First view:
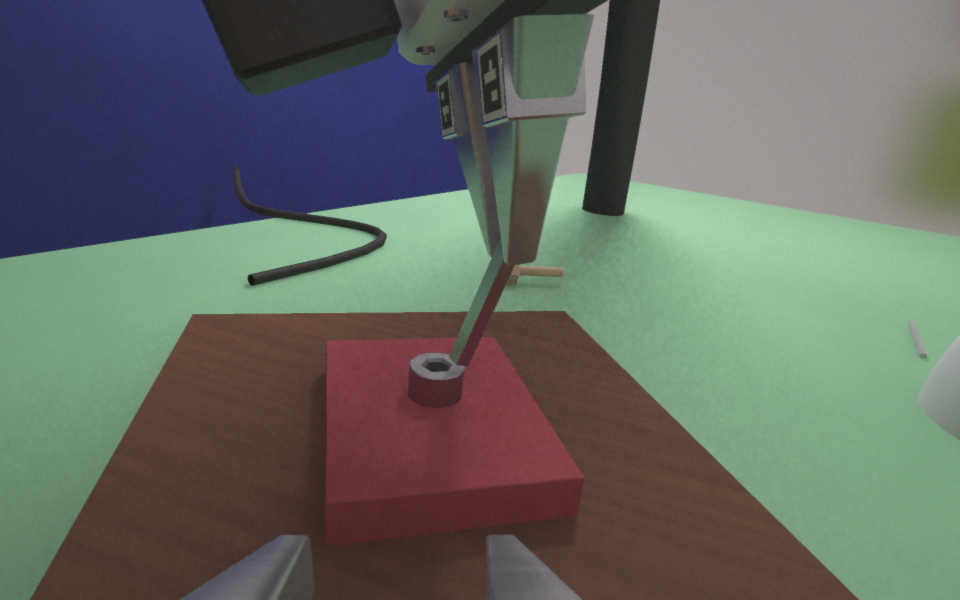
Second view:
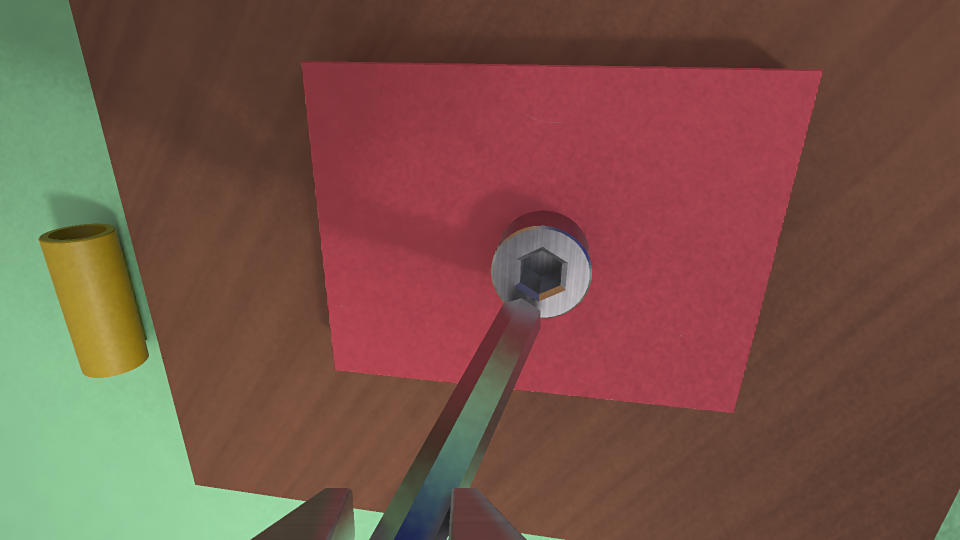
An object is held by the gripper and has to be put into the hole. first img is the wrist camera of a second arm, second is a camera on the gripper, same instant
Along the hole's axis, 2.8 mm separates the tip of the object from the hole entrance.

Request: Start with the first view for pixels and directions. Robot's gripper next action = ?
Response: Tilt the object's rear end 15° to the left and 10° away from the viewer, pivoting on its tip. Move the object 6.7 mm to the left and 0.9 mm away from the viewer. Then slide it straight in.
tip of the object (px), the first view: (459, 359)
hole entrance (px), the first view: (437, 364)
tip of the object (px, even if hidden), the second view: (522, 314)
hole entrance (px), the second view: (540, 274)
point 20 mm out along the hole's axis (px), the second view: (534, 331)
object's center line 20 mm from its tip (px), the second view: (479, 400)
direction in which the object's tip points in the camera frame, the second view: [0.37, -0.54, 0.76]
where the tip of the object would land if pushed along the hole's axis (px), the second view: (523, 307)
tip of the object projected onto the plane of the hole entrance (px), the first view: (458, 367)
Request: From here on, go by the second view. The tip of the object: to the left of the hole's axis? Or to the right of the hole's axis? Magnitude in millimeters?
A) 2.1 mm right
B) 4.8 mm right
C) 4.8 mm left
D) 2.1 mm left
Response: D
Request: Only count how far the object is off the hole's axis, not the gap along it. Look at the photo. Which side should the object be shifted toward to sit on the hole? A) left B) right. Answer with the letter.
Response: B
